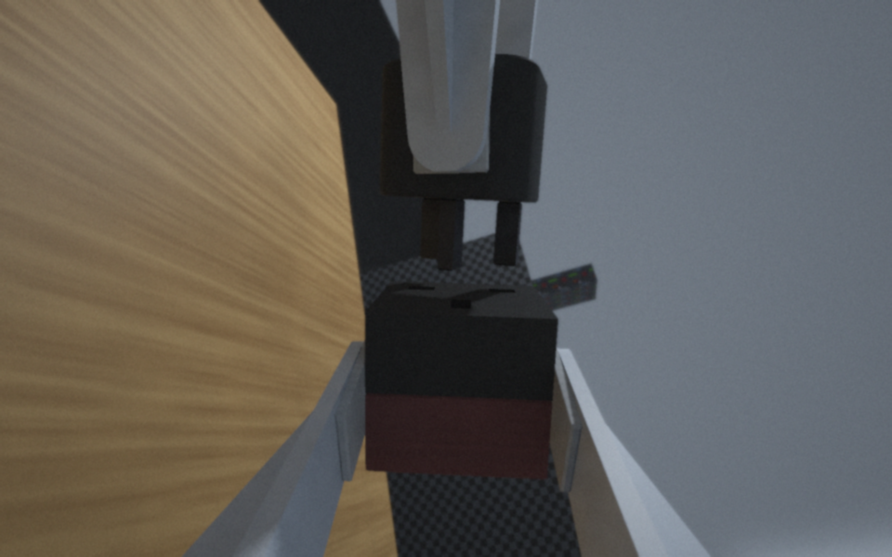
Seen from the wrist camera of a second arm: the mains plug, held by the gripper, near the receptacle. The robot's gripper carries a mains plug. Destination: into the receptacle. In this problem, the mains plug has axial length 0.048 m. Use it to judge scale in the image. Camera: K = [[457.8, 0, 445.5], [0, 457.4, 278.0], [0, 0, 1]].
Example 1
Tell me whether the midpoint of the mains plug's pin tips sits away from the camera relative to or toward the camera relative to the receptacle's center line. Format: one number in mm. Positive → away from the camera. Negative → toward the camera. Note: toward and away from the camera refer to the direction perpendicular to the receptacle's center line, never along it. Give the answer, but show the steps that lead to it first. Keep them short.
Tip at (458, 265), receptacle at (461, 297)
Gap along the axis ≈ 6.7 mm
Pushed straight in, it lands at (457, 289)
Its miss has a component of 7.2 px away from the camera
Scale that way ≈ 0.8 px/mm
Offset = 7.2 / 0.8 = 9.0 mm
=> 9.0
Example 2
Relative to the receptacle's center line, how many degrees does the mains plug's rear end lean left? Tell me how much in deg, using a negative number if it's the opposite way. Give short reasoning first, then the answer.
Tip at (458, 265)
20 mm back along its center line: (462, 190)
If it were straight, that would be at (460, 190)
The difference has a component of 1.7 px right
At about 3.81 px/mm, that's 1.7 / 3.81 = 0.4 mm
Its rear end leans asin(0.4 / 20) = 1° that way, so its tip points left
=> -1
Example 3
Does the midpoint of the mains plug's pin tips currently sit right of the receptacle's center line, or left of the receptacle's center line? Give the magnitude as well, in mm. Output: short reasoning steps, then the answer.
Tip at (458, 265), receptacle at (461, 297)
Gap along the axis ≈ 6.7 mm
Pushed straight in, it lands at (457, 289)
Its miss has a component of 4.1 px left
Scale that way ≈ 3.8 px/mm
Offset = 4.1 / 3.8 = 1.1 mm
=> Left, 1.1 mm
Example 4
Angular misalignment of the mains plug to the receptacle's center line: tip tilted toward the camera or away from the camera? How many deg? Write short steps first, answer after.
If it were straight, the mains plug would be seen about 81° from end-on
It's seen about 82° from end-on
Its rear end leans 82 - 81 = 1° away from the camera, so its tip points toward the camera
=> Toward, 1°
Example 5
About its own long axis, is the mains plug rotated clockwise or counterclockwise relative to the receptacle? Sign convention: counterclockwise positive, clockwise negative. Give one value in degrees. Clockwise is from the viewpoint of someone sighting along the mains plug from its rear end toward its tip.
-16
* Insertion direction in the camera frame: [-0.03, 0.98, 0.18]
